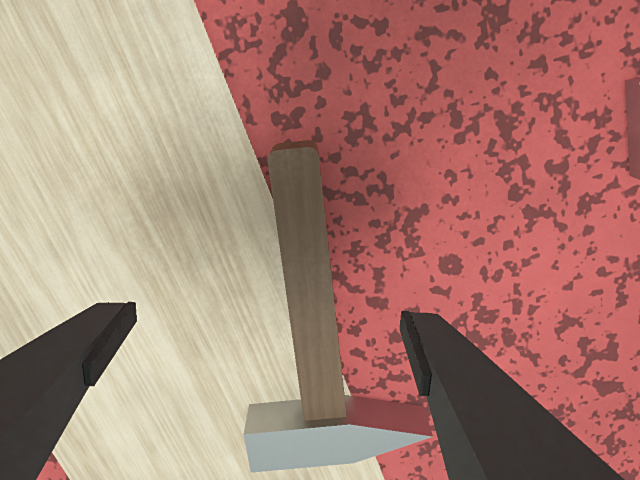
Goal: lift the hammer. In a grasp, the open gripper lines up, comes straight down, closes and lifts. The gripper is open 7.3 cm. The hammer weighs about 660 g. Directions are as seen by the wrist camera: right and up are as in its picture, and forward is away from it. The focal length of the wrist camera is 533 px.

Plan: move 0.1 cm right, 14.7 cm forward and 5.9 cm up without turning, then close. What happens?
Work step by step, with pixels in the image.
Open fingertips: [230, 169] and [361, 174]
Their height above the table: 0.4 cm
Way in: clear.
The fingers overlap it by 1.8 cm from their tips.
Width at the pads: 2.7 cm
Once gripped, the pads press on it about 10° from head-on.
Weight: about 660 g
Center of mass: [320, 419], 15.7 cm horizontally from the middle of where it's gripped
That's more twist than the pads can resist.
Answer: It swings in the fingers, since they grip too far from its center of mass.

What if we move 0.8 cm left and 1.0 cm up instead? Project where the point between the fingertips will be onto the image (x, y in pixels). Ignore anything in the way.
[241, 280]

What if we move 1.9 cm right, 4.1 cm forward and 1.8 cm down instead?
[334, 351]
